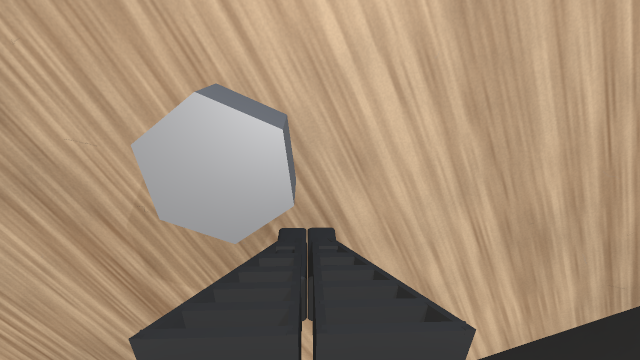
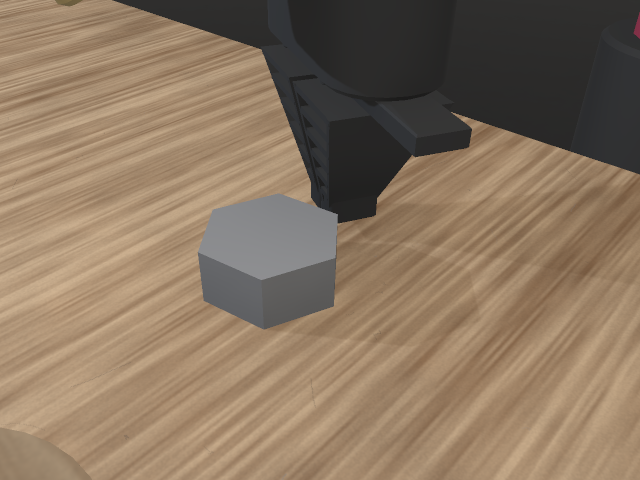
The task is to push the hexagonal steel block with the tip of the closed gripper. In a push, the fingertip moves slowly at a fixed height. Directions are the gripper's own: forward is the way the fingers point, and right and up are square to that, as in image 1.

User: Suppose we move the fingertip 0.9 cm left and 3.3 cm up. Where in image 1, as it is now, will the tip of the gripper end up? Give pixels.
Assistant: (278, 165)

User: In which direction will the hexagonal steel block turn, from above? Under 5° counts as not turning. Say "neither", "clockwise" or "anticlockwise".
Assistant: anticlockwise

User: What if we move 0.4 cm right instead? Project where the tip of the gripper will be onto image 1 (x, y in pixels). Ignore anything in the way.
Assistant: (318, 247)
